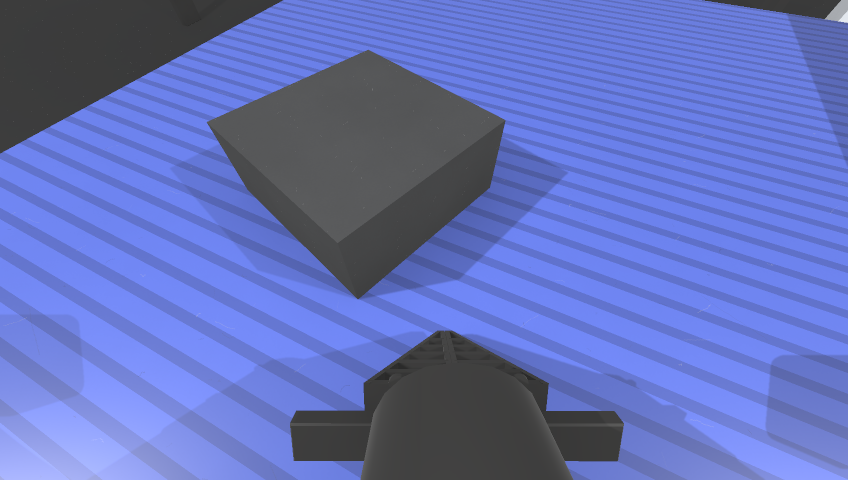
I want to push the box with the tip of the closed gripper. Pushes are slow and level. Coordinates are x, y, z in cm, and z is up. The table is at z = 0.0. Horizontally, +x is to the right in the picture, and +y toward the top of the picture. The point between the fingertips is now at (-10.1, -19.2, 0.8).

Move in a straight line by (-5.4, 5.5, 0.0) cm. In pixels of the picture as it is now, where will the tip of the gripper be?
(344, 242)

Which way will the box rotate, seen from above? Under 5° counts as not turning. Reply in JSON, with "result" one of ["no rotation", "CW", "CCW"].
{"result": "CW"}

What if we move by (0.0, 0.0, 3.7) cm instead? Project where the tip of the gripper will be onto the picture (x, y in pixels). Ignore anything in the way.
(449, 308)

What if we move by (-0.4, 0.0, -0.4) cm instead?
(435, 344)

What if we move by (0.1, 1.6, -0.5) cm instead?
(445, 313)

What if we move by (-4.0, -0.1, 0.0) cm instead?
(356, 344)
